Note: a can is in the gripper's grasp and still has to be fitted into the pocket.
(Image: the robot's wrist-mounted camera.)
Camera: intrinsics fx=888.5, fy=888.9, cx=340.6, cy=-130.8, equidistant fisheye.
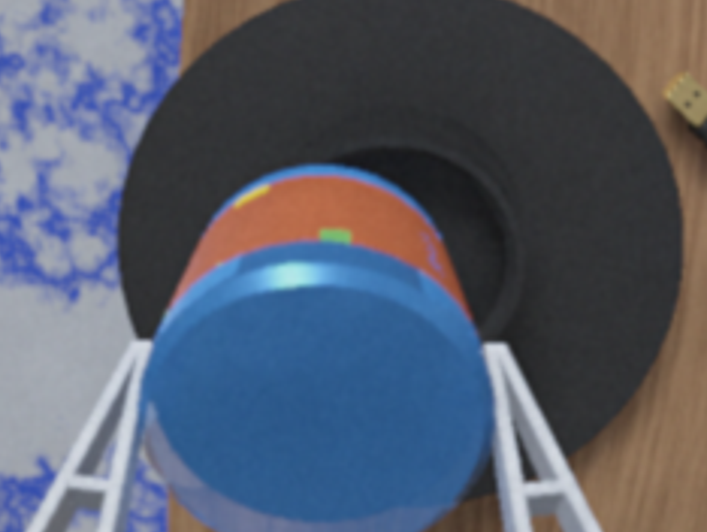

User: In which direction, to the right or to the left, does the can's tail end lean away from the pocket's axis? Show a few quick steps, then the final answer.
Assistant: Leading end at (322, 283)
50 mm back along its center line: (316, 413)
If it were straight, that would be at (272, 399)
The difference has a component of 46.8 px to the right
At about 7.53 px/mm, that's 46.8 / 7.53 = 6.2 mm
Its tail end leans asin(6.2 / 50) = 7° that way, so its leading end points to the left
Answer: Right
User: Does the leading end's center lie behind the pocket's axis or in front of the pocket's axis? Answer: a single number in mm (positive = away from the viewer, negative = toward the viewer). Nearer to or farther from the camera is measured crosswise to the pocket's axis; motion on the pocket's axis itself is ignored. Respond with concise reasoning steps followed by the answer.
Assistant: Leading end at (322, 283), pocket at (390, 266)
Gap along the axis ≈ 25.7 mm
Pushed straight in, it lands at (338, 245)
Its miss has a component of 6.2 px toward the viewer
Scale that way ≈ 4.35 px/mm
Offset = 6.2 / 4.35 = 1.4 mm
Answer: -1.4
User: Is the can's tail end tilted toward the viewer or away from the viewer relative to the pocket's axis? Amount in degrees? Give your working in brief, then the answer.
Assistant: If it were straight, the can would be seen about 21° from end-on
It's seen about 21° from end-on
Its tail end leans 21 - 21 = 0°
Answer: 0°
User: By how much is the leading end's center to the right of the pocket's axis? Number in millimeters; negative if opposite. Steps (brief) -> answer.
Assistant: Leading end at (322, 283), pocket at (390, 266)
Gap along the axis ≈ 25.7 mm
Pushed straight in, it lands at (338, 245)
Its miss has a component of 56.2 px to the left
Scale that way ≈ 4.69 px/mm
Offset = 56.2 / 4.69 = 12.0 mm
Answer: -12.0
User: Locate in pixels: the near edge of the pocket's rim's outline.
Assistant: (422, 159)
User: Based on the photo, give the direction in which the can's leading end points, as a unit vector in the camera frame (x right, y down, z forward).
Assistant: [-0.01, 0.09, 1.00]
